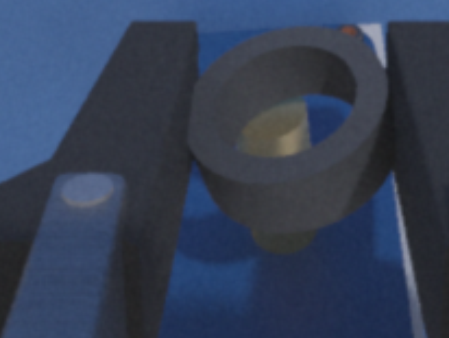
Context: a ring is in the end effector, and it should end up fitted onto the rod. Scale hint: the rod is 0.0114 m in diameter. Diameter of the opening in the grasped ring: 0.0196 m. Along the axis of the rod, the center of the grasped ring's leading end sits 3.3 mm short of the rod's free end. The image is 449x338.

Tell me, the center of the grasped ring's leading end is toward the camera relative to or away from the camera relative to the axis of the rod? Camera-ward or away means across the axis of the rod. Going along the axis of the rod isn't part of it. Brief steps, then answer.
Leading end at (300,147), rod at (268,110)
Gap along the axis ≈ 3.3 mm
Pushed straight on, it lands at (302,163)
Its miss has a component of 57.3 px toward the camera
Scale that way ≈ 5.2 px/mm
Offset = 57.3 / 5.2 = 11.0 mm
Final answer: Toward

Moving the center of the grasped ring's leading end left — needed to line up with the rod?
Yes

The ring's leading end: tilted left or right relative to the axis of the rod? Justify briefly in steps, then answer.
Leading end at (300,147)
10 mm back along its center line: (284,97)
If it were straight, that would be at (294,96)
The difference has a component of 10.5 px left
At about 7.54 px/mm, that's 10.5 / 7.54 = 1.4 mm
Its back end leans asin(1.4 / 10) = 8° that way, so its leading end points right
Final answer: Right

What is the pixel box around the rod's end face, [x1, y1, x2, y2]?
[231, 83, 306, 139]

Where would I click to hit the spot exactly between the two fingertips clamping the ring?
(292,75)

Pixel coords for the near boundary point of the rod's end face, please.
(271,138)

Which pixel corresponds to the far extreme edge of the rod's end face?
(265,83)

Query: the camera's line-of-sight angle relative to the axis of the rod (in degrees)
44°
